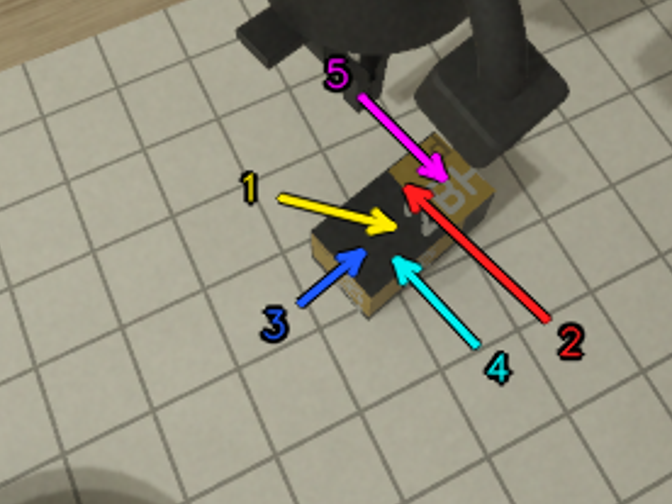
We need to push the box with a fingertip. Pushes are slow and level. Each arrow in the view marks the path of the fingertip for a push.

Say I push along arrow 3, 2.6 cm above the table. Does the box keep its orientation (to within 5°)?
Yes.
